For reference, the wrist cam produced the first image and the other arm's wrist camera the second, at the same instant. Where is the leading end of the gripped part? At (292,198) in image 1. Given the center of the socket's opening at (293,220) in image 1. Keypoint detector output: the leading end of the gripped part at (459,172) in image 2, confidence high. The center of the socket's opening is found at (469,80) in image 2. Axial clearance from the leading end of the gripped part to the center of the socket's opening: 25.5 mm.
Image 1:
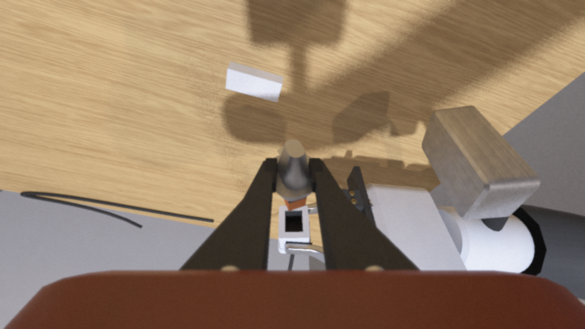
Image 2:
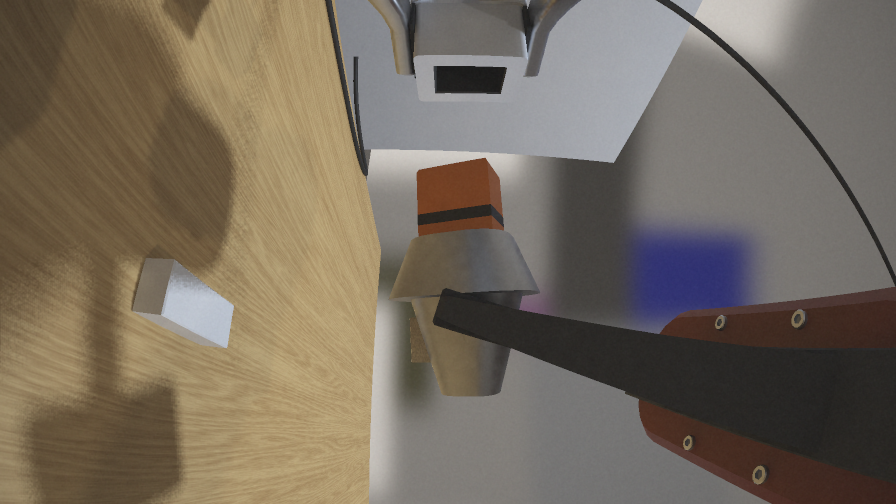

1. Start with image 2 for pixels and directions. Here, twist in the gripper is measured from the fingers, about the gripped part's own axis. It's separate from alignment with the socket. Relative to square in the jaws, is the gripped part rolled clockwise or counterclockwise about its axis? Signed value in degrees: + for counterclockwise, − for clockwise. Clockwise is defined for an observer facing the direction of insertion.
20
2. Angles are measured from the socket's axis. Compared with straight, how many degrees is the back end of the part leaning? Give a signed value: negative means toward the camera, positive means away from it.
-2°
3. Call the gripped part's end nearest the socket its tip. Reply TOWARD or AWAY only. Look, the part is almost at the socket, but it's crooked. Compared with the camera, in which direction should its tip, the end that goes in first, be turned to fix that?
TOWARD
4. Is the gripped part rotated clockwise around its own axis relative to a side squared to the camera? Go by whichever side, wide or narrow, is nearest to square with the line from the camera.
No
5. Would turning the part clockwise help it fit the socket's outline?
Yes.
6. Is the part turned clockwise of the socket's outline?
No.
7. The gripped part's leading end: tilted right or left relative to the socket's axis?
Left
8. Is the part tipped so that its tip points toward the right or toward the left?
Its tip points toward the left.
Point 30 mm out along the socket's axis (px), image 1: (292,198)
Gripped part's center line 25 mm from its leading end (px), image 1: (293,177)
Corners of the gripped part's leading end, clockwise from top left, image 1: (280,192), (296,187), (304,205), (288,211)
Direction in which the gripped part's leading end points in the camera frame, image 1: [0.00, 0.64, 0.77]
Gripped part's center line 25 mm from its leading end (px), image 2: (465,278)
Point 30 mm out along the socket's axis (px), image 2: (471,190)
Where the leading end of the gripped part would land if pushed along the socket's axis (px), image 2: (458,80)
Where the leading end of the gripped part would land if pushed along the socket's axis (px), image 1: (293,217)
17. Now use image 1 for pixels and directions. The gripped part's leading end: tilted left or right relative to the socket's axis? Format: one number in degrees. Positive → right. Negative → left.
-3
